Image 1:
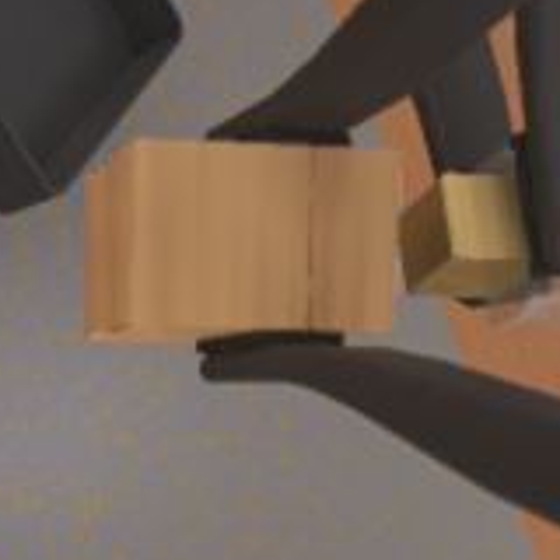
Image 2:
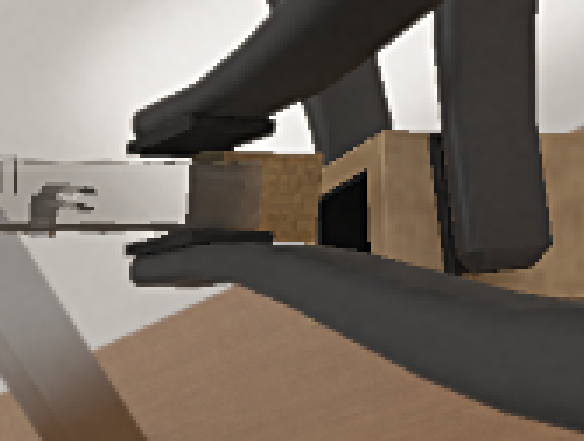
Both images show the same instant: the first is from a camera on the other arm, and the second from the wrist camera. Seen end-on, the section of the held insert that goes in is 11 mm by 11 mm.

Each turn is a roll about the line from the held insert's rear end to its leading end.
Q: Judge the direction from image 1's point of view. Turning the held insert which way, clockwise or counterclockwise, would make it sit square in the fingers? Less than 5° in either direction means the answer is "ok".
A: Clockwise
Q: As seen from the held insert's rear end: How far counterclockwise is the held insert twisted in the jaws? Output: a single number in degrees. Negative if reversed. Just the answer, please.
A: -10
